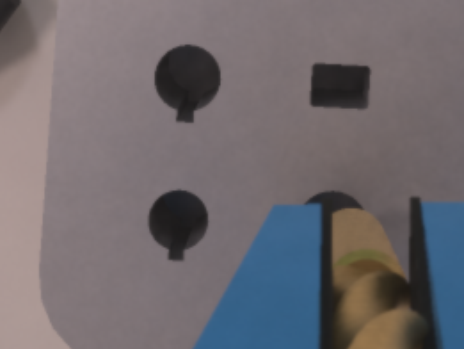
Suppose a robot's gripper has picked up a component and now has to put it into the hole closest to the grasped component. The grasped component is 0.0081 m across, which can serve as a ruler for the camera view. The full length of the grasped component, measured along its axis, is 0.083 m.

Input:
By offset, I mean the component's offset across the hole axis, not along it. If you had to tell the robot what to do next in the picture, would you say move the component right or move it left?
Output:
I'd say move it left.
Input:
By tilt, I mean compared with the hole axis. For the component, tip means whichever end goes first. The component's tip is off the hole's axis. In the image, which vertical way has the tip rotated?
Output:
Down
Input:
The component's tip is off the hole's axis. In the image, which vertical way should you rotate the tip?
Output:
Up
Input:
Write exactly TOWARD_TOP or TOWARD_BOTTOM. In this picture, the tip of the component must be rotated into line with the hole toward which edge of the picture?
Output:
TOWARD_TOP
